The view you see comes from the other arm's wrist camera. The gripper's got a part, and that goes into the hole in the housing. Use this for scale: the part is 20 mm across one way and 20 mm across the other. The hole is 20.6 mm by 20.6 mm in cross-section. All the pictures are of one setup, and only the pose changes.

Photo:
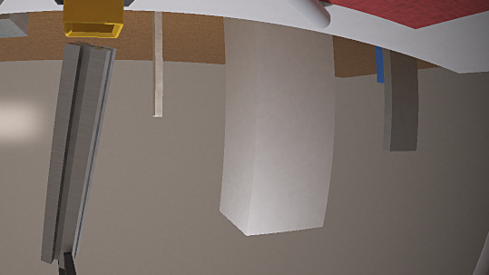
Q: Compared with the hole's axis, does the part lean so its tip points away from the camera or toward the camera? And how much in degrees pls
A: Toward, 18°
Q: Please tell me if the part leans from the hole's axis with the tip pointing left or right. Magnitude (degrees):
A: Right, 8°
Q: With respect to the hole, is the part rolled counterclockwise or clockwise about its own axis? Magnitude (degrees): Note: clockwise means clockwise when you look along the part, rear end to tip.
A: Counterclockwise, 17°
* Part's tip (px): [92, 45]
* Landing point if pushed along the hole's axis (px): [92, 30]

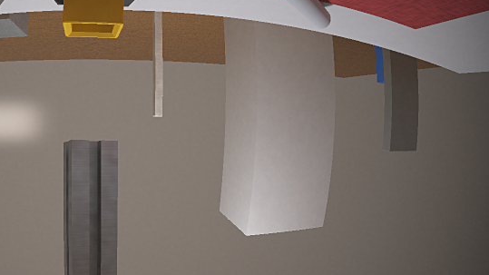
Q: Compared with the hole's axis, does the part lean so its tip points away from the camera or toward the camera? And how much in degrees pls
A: Away, 10°
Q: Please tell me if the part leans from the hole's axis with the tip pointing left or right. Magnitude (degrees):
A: Left, 1°
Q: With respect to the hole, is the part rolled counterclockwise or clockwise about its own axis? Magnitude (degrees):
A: Clockwise, 13°
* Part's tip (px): [89, 141]
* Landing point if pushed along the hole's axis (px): [92, 26]

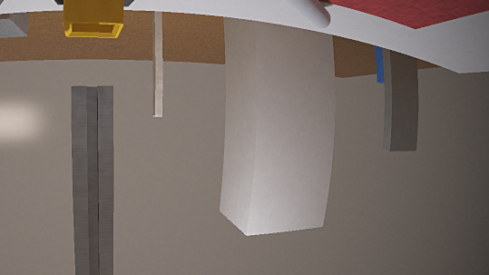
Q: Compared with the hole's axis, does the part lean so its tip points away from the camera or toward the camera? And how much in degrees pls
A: 0°
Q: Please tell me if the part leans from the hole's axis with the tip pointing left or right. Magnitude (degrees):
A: Left, 2°
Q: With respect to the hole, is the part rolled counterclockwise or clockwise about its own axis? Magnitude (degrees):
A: Clockwise, 1°
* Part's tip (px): [91, 87]
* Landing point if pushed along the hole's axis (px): [92, 35]

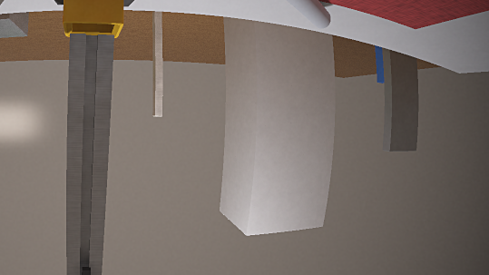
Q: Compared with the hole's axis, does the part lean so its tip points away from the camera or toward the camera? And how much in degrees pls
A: Toward, 9°
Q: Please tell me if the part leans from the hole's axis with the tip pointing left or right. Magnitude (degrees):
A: Right, 1°
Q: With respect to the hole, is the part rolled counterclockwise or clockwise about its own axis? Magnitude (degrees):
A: 0°
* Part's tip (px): [91, 36]
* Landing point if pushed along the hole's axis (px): [91, 30]

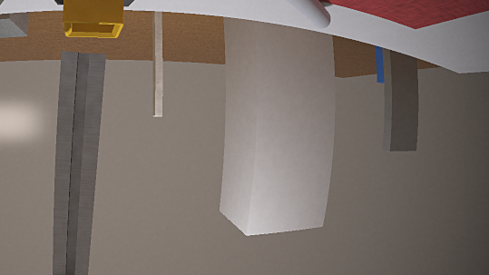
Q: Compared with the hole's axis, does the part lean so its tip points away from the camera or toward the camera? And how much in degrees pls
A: Toward, 9°
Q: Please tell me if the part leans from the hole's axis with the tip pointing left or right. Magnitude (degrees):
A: Right, 3°
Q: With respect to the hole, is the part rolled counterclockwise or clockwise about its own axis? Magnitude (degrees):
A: Counterclockwise, 2°
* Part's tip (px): [84, 53]
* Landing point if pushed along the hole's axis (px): [85, 30]
